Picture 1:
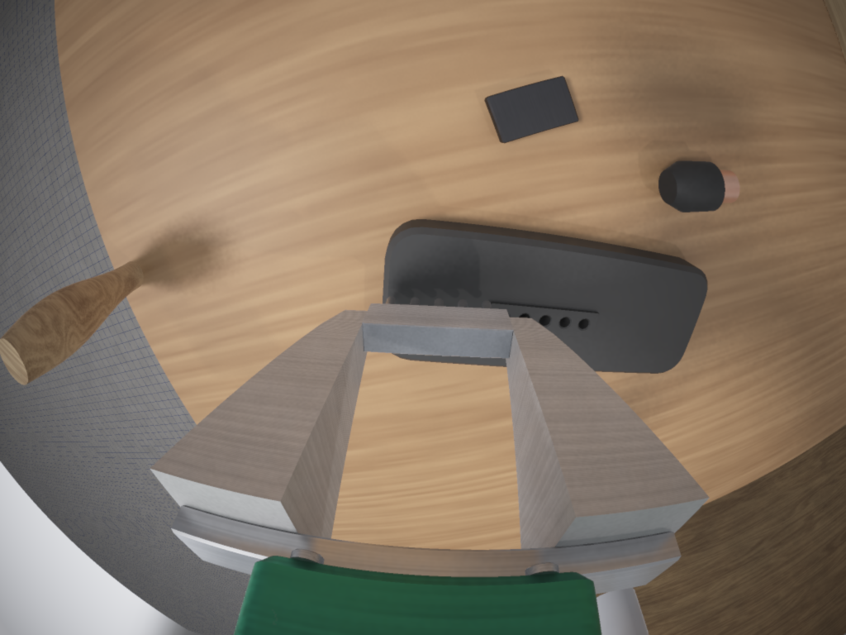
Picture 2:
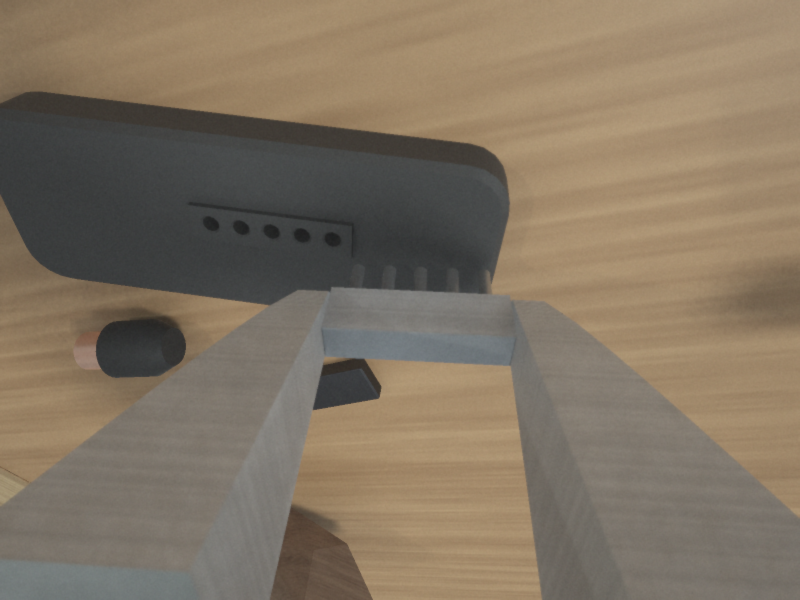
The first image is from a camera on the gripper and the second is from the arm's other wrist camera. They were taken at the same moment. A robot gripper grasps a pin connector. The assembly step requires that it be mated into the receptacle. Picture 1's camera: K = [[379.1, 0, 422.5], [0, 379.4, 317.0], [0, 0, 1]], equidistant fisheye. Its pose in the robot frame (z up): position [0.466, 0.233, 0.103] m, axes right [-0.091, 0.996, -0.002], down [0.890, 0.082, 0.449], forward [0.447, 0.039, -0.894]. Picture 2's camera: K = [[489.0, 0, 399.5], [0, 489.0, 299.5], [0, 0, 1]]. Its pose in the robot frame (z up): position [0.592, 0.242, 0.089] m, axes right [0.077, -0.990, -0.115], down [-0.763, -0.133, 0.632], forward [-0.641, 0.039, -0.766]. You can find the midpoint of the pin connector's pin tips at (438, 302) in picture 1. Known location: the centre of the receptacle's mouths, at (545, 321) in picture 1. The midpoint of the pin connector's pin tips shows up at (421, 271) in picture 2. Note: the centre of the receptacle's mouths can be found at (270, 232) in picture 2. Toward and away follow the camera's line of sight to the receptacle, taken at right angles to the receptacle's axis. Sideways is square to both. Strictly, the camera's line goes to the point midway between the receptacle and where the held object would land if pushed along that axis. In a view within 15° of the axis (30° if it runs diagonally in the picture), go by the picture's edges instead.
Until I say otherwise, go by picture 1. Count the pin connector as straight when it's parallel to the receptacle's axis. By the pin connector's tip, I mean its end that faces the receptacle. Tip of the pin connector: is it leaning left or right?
Right.
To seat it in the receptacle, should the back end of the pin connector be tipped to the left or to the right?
right
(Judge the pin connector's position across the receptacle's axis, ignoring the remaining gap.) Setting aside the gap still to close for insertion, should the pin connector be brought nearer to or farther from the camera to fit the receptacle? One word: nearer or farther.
farther
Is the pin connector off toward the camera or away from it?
toward
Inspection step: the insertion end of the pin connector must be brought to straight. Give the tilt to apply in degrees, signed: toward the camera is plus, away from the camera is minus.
2.3°
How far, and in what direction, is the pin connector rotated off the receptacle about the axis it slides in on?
3.9 degrees counterclockwise
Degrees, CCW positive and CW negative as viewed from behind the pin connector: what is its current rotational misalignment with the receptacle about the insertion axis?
3.9°
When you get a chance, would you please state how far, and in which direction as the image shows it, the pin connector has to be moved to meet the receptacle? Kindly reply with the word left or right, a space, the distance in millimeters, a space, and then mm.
right 32.5 mm
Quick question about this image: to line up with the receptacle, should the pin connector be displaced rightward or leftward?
It should be displaced rightward.
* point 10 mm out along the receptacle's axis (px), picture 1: (553, 334)
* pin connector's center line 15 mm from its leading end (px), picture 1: (438, 322)
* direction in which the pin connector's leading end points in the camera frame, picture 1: [0.06, -0.43, 0.90]
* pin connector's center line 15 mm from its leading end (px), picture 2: (419, 310)
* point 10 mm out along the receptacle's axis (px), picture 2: (257, 254)
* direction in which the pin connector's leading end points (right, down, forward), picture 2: [0.06, -0.65, 0.76]
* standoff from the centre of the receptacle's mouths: 2.0 mm
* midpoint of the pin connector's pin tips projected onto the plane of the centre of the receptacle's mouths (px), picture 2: (421, 267)
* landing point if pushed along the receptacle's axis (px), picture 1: (438, 300)
